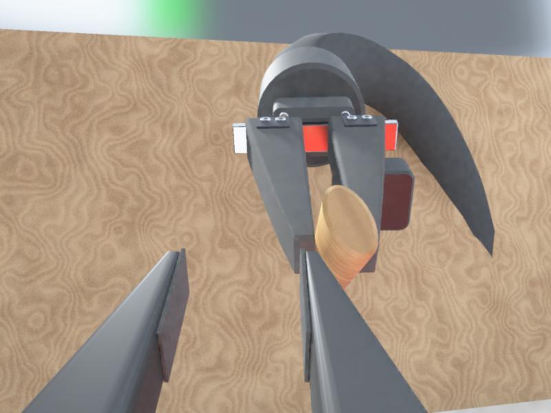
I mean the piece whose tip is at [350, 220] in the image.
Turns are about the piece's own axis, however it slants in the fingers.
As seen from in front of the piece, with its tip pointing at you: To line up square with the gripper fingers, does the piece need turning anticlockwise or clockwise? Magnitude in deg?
clockwise, 25.0°
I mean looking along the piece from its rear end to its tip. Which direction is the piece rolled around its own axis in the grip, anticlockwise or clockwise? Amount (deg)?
clockwise, 25.0°
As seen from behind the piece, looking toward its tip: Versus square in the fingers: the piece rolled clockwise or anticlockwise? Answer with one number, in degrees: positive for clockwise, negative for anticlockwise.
+25.0
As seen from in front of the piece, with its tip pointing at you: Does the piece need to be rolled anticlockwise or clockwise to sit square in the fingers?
clockwise
